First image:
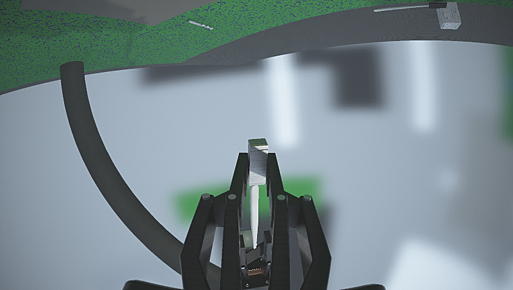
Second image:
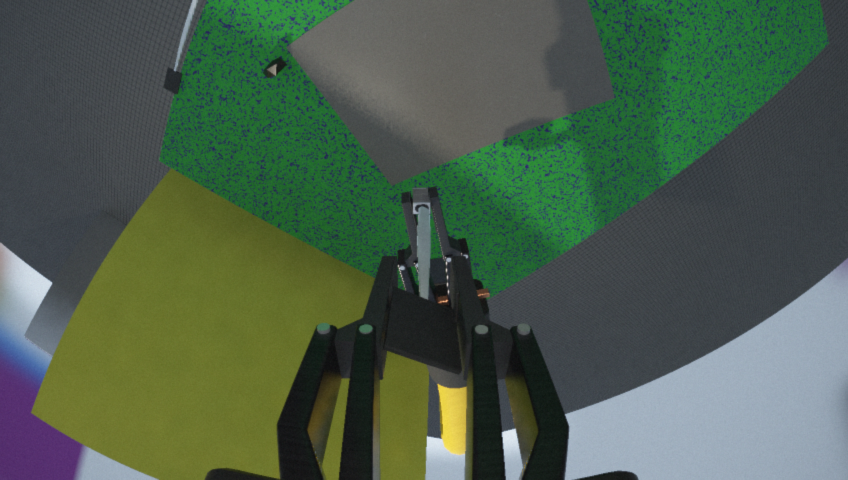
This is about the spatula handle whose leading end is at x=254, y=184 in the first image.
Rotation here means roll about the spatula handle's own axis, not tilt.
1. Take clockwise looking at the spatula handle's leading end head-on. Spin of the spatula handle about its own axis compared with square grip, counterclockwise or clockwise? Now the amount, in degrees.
25° counterclockwise
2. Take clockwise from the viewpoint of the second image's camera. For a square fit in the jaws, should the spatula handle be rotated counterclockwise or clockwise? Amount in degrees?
25° counterclockwise
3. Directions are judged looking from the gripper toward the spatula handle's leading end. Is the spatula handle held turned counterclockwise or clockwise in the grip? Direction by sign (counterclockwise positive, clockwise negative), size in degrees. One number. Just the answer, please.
-25
